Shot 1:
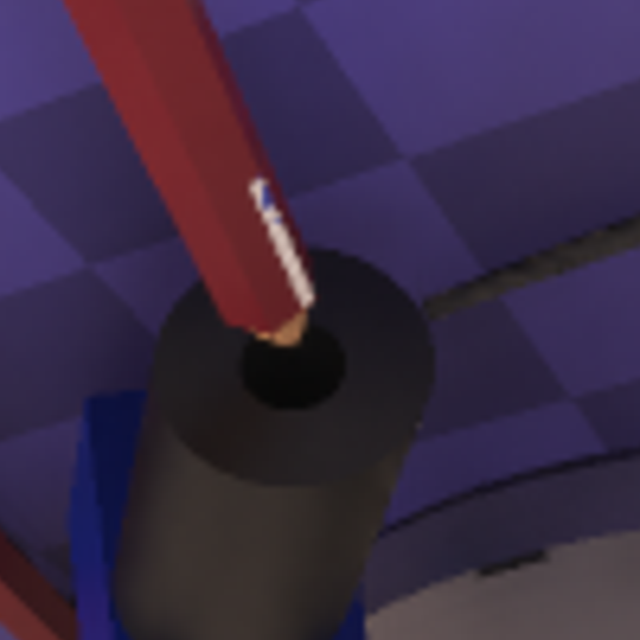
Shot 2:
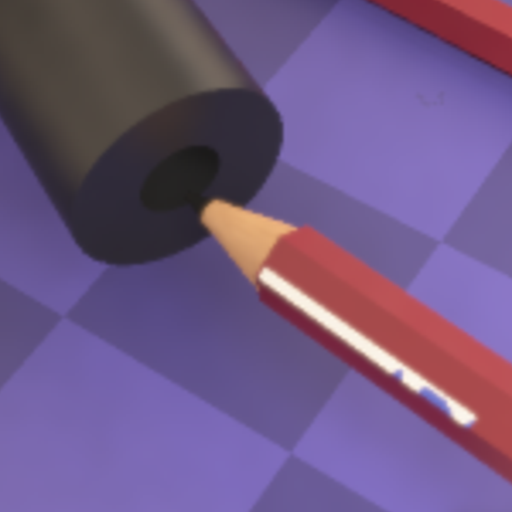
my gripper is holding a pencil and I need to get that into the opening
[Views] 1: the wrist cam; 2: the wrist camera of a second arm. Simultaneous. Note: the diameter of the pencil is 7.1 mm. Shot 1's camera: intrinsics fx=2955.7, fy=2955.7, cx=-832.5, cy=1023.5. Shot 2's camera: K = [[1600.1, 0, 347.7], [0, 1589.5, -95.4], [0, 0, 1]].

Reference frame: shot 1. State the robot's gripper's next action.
Swing the pencil's tail end 15 degrees right and 9 degrees away from the camera, pivoting on its leading end. Shift the pencil 0.9 mm toward the camera. Then push it straight in.
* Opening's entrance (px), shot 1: (292, 365)
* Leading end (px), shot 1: (293, 345)
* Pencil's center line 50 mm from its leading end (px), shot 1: (152, 41)
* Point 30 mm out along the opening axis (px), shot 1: (353, 148)
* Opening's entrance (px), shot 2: (180, 179)
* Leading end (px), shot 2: (188, 195)
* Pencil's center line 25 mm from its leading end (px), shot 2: (418, 357)
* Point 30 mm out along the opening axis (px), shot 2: (373, 461)
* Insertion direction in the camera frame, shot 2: [-0.53, -0.58, 0.62]
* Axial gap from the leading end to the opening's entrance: 1.2 mm
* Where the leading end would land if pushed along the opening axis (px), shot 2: (181, 186)
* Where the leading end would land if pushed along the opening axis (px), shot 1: (291, 353)
